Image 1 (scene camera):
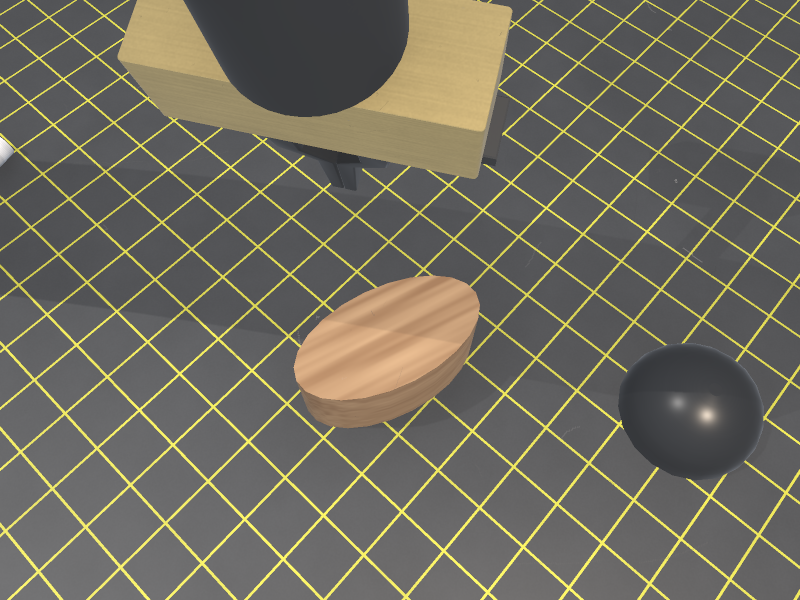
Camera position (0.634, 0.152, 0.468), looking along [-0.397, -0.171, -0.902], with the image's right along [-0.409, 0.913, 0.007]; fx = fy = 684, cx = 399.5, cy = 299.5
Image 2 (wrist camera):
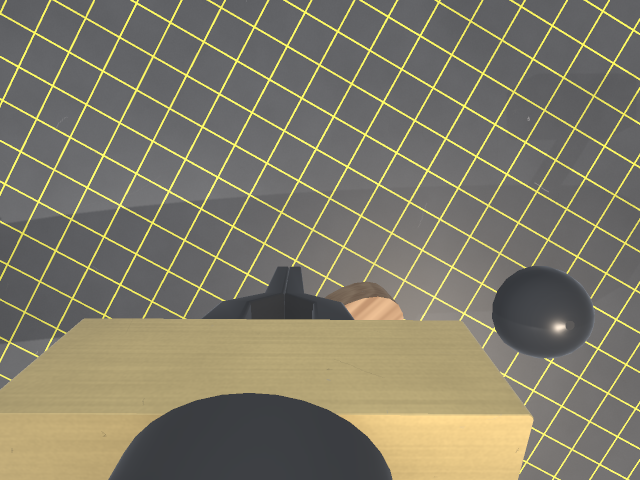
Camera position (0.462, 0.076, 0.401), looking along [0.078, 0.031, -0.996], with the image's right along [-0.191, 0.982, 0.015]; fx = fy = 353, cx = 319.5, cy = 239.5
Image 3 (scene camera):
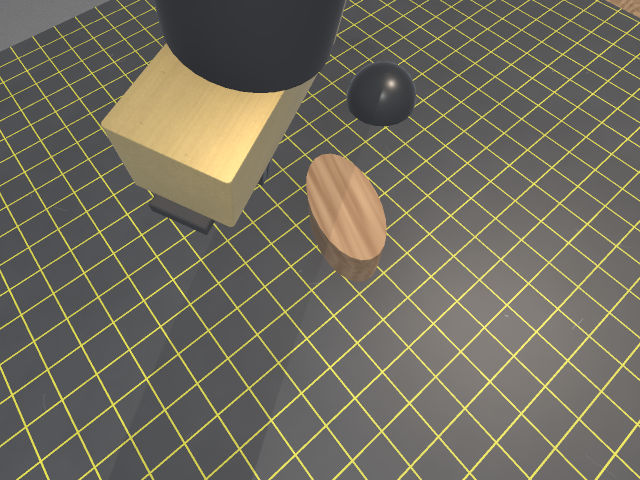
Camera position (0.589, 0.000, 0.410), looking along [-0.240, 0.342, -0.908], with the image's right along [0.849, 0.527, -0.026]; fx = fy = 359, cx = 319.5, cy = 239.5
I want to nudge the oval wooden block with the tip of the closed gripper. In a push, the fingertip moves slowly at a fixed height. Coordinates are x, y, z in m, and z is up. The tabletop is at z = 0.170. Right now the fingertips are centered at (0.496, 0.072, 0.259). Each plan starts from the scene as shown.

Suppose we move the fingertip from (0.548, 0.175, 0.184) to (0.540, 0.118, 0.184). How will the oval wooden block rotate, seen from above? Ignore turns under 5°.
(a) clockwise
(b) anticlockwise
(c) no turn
c

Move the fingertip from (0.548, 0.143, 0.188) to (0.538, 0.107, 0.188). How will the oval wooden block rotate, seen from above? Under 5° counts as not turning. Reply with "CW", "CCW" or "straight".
straight

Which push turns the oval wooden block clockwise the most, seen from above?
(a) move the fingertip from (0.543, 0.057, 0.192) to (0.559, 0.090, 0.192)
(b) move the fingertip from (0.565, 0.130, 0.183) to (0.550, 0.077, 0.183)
(b)
